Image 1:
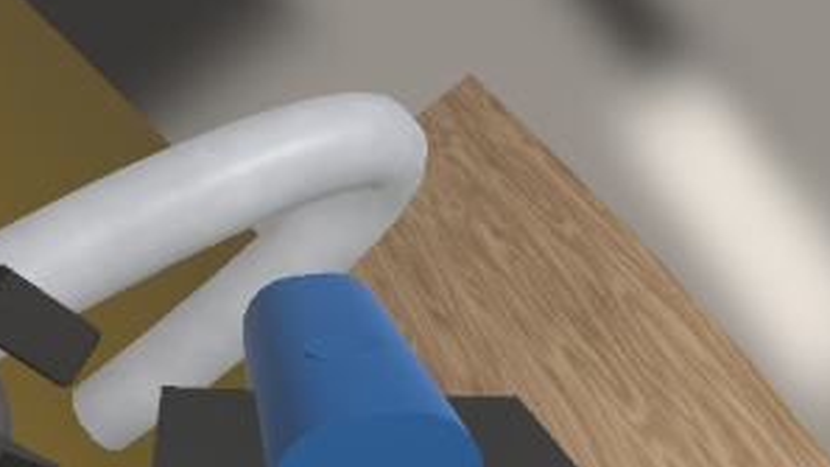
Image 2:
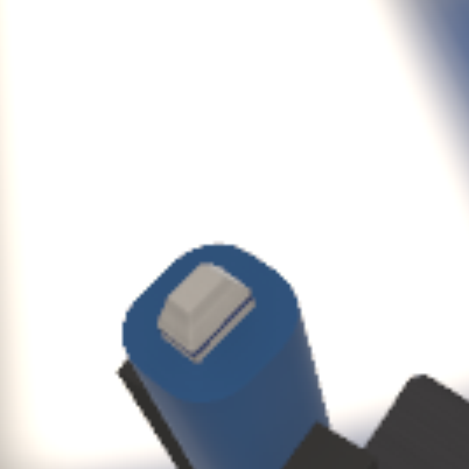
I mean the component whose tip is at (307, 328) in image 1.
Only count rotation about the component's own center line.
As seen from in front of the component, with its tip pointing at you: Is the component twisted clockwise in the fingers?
Yes
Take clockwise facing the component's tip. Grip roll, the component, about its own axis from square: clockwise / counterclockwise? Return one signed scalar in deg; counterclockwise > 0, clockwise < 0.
-8
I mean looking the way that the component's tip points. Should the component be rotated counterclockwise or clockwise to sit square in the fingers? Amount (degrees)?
Clockwise, 8°
